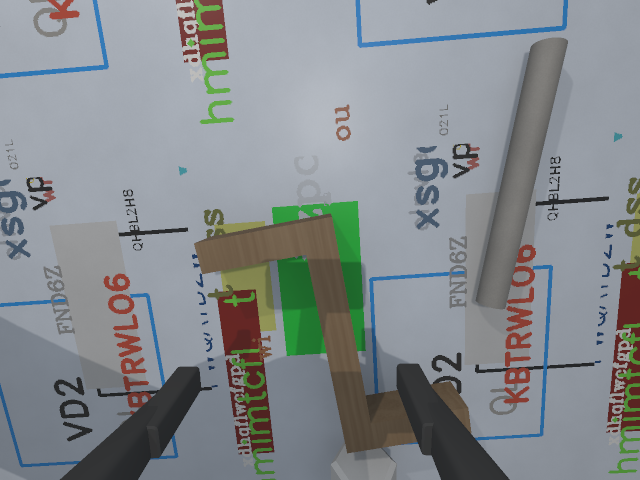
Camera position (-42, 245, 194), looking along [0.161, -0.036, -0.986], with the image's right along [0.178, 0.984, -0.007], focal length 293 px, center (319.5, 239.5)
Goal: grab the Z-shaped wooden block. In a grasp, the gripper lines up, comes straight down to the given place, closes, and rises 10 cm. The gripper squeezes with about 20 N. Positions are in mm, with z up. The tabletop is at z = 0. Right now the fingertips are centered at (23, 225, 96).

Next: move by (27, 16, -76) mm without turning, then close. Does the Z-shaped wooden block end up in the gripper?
Yes.

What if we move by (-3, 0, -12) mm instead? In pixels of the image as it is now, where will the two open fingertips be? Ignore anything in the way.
(211, 352) and (387, 349)

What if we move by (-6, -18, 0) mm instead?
(148, 370) and (344, 367)

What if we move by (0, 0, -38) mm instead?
(232, 329) and (376, 327)

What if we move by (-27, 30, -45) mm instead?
(281, 263) and (425, 261)
